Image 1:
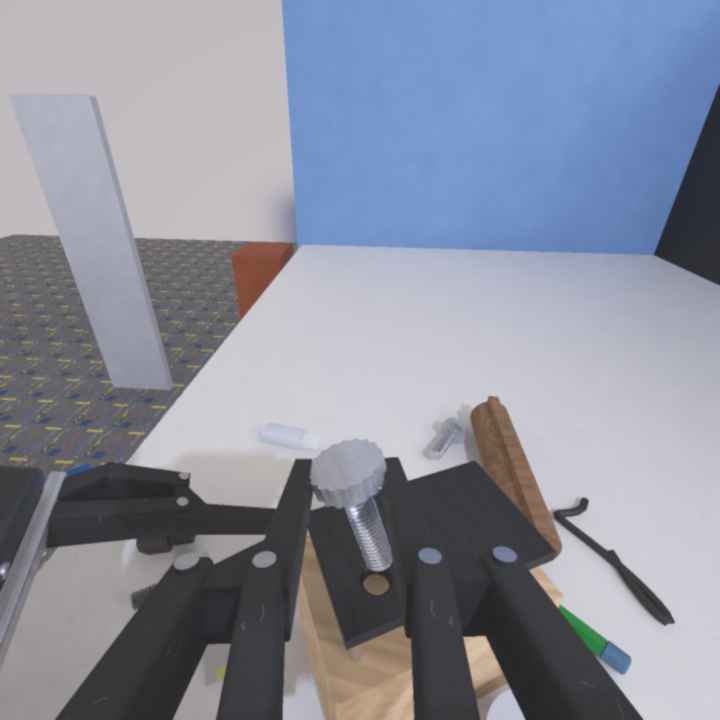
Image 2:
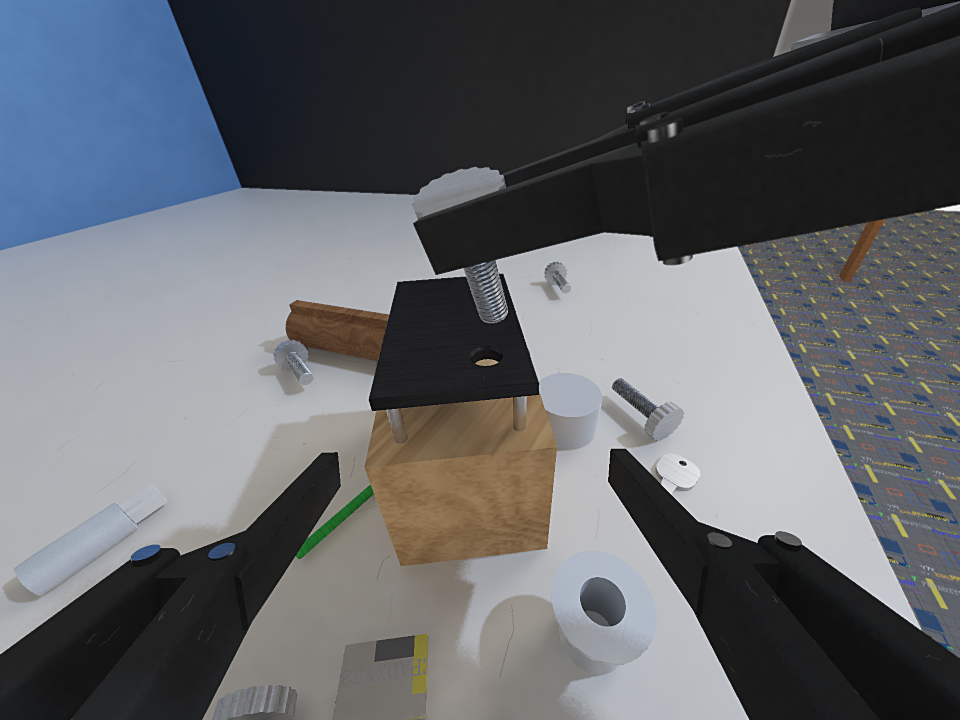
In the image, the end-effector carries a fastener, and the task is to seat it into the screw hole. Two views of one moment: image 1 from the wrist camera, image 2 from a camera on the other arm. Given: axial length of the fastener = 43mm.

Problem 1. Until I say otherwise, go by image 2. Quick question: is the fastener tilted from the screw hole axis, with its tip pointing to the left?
no
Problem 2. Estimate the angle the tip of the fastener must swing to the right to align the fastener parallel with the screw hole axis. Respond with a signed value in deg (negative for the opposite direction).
-11
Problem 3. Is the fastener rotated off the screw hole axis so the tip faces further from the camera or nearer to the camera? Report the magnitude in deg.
14° further
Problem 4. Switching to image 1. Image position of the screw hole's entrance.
(376, 579)
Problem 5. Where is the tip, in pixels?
(379, 559)
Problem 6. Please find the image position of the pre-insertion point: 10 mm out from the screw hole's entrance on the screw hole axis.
(377, 563)
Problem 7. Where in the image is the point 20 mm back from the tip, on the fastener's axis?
(364, 517)
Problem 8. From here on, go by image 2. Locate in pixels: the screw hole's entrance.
(486, 355)
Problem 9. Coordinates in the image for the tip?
(494, 313)
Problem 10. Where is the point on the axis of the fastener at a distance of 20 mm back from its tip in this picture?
(479, 265)
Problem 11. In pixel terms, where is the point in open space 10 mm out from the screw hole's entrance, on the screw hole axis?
(485, 332)
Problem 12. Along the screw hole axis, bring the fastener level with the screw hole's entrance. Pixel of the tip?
(495, 356)
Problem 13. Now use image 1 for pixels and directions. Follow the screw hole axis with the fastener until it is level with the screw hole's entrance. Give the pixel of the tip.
(377, 588)
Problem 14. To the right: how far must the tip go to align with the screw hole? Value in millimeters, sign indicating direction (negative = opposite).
-0.6
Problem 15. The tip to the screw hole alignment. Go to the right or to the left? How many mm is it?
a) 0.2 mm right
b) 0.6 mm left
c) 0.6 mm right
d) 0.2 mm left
b
